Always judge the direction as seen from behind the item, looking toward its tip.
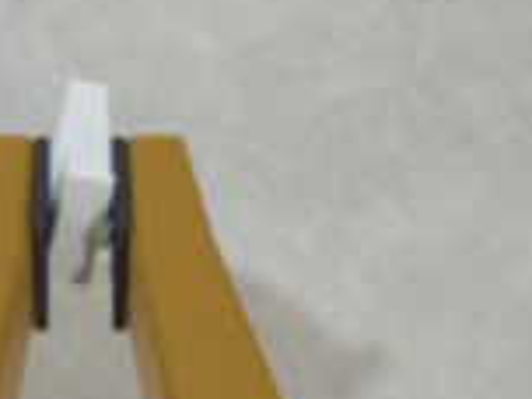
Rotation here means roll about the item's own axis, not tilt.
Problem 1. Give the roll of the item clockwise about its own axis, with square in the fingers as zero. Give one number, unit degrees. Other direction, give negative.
12

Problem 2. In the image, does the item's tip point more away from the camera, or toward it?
away
